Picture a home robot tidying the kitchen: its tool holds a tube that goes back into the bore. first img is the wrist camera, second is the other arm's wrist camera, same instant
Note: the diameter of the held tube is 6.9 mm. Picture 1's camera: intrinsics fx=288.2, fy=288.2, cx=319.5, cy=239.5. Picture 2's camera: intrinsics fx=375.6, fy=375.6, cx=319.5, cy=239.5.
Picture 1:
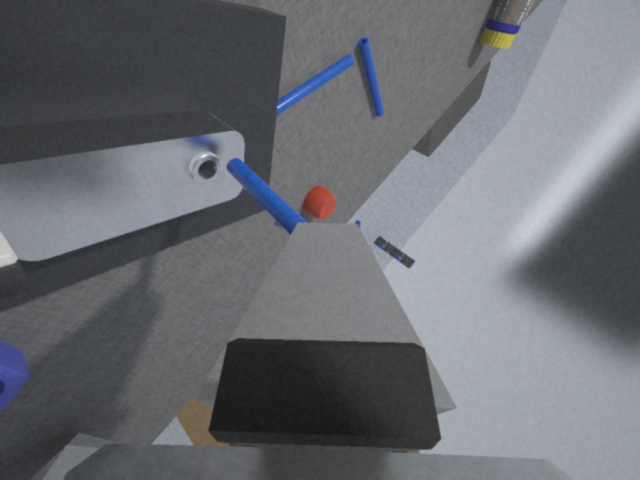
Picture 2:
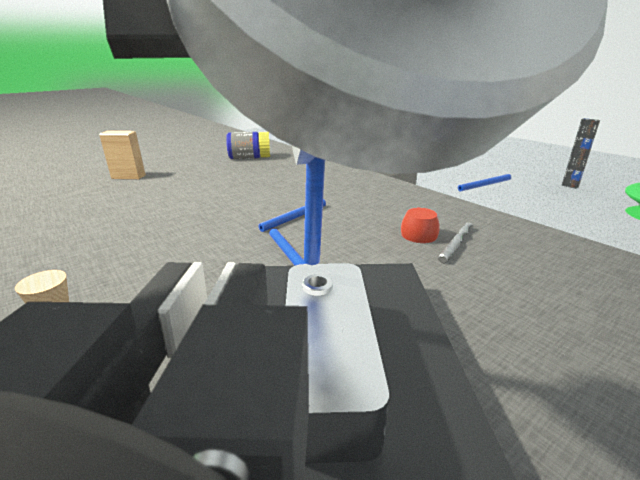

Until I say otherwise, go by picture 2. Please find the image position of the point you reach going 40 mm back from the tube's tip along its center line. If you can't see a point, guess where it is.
(315, 170)
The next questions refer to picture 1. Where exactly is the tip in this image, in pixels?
(234, 165)
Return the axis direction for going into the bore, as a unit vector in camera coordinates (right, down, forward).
[-0.71, -0.56, 0.43]
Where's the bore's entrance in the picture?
(207, 169)
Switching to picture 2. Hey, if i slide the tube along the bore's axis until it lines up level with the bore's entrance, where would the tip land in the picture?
(312, 270)
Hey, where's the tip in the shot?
(311, 260)
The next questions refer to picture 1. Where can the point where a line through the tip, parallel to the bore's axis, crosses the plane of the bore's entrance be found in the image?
(227, 160)
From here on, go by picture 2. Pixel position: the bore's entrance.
(317, 281)
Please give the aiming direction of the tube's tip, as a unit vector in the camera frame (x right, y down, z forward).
[-0.04, 0.85, 0.52]
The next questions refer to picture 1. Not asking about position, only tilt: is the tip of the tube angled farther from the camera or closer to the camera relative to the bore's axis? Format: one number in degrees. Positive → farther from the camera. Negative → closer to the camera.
1
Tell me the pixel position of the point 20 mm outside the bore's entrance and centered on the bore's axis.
(238, 195)
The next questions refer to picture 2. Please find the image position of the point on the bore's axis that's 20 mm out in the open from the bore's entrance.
(317, 237)
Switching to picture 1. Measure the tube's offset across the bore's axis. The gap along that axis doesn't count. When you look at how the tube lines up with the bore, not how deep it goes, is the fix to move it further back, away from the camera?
No
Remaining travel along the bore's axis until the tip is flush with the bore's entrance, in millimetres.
5.0 mm
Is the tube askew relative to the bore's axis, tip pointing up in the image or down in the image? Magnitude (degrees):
up, 5°
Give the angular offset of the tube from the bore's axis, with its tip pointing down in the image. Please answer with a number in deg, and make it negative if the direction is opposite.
-5
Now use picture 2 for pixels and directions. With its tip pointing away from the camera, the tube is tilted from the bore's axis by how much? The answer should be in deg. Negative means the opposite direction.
4
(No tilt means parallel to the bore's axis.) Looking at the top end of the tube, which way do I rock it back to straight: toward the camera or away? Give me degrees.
Away from the camera, 4°
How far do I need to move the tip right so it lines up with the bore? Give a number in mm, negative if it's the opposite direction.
2.3
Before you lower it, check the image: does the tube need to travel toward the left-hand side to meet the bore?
No
